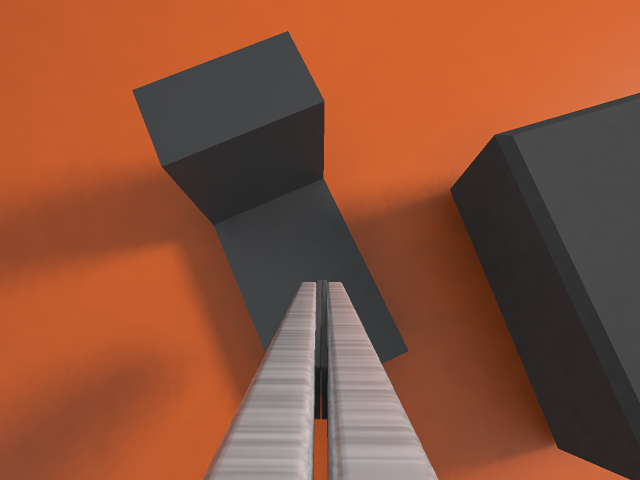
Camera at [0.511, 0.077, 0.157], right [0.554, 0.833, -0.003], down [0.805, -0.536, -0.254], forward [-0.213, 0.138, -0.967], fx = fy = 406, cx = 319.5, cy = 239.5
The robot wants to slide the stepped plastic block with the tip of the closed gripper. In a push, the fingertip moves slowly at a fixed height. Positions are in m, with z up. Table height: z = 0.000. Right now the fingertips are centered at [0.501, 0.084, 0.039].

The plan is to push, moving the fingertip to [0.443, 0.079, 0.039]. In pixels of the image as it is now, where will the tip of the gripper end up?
[206, 159]

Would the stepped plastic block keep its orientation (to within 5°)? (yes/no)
no

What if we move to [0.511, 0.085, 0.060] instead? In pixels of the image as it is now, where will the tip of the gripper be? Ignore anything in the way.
[348, 330]

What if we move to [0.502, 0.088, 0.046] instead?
[335, 295]

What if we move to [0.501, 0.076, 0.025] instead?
[299, 322]

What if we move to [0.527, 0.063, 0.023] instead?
[310, 419]
